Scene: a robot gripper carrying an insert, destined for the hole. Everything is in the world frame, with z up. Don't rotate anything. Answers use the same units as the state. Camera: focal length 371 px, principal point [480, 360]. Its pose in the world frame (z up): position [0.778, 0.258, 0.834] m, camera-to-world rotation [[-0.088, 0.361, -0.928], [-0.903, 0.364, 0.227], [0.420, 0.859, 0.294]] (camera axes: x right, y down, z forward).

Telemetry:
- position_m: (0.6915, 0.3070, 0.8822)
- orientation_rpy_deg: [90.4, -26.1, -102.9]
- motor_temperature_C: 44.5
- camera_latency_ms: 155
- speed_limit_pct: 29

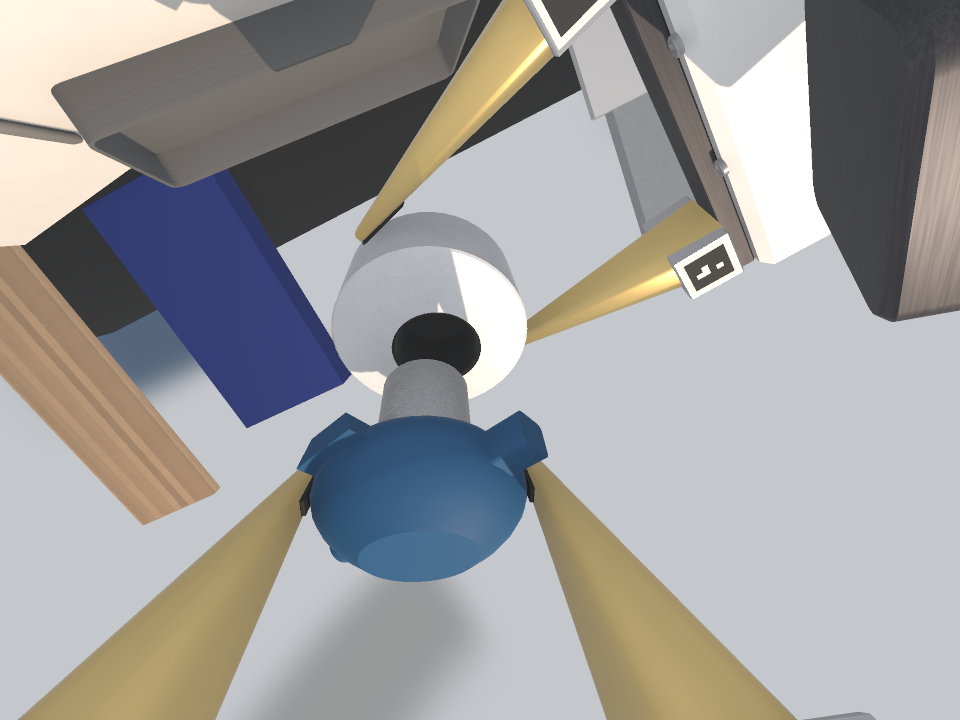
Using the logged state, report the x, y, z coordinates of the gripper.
(0.6915, 0.3070, 0.8822)
